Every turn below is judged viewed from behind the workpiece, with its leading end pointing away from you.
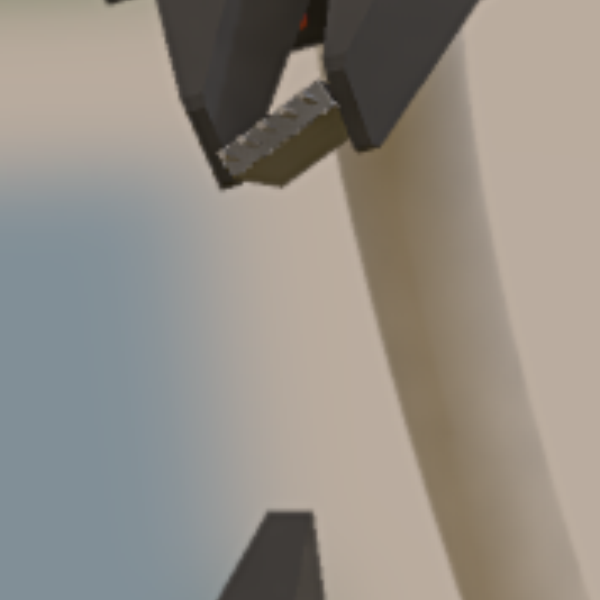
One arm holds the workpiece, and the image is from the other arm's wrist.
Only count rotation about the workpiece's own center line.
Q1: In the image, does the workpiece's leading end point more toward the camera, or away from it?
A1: toward
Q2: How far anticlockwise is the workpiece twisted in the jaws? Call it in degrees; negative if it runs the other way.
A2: -20
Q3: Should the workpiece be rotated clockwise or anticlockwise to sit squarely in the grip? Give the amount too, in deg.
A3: anticlockwise, 20 deg
